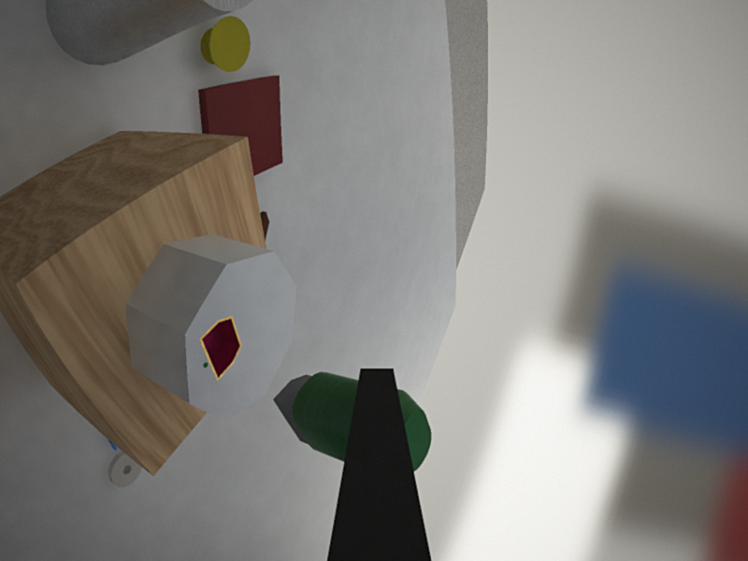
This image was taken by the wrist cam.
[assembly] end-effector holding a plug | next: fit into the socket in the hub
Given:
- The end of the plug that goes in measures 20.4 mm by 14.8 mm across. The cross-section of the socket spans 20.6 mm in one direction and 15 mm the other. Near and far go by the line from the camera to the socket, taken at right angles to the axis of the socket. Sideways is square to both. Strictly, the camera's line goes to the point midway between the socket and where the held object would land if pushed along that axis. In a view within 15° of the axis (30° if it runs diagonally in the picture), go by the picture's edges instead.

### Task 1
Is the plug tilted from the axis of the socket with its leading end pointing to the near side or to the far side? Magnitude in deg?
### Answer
20 degrees to the far side
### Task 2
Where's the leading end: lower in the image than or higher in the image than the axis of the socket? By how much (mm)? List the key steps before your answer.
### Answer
Leading end at (300, 405), socket at (223, 345)
Gap along the axis ≈ 36.2 mm
Pushed straight in, it lands at (217, 366)
Its miss has a component of 21.2 px toward the bottom of the picture
Scale that way ≈ 2.73 px/mm
Offset = 21.2 / 2.73 = 7.8 mm
Answer: 7.8 mm lower
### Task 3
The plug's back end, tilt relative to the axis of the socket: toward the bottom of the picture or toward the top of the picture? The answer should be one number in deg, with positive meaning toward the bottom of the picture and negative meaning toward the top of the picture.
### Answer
-4
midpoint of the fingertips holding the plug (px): (377, 414)
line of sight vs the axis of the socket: 53 degrees
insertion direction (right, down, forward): [-0.91, -0.25, 0.34]
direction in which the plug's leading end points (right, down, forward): [-0.80, -0.04, 0.60]
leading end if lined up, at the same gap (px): (307, 382)
